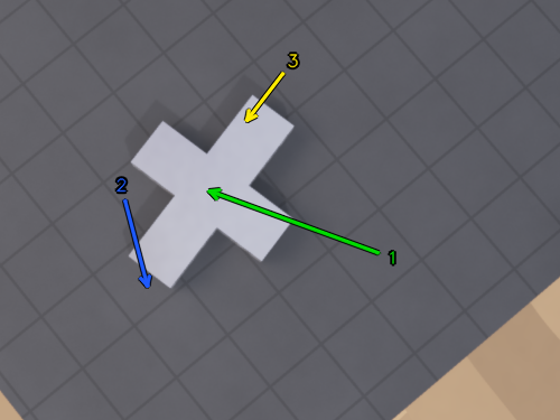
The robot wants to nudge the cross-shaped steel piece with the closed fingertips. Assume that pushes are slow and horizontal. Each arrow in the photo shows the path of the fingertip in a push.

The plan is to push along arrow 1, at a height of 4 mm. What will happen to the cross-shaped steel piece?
It slides along with almost no turn.
